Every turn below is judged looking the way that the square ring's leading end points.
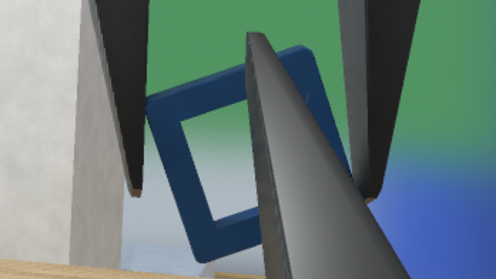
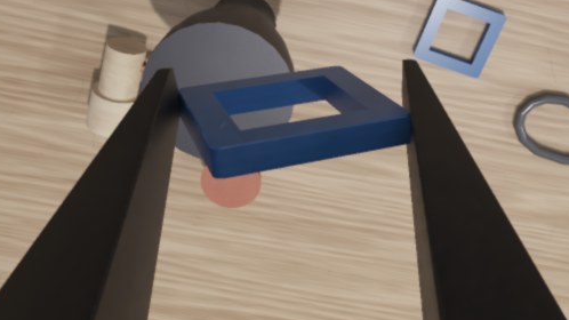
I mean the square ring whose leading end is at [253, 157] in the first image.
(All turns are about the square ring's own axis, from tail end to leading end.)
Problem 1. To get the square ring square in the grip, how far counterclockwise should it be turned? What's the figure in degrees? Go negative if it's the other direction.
+21
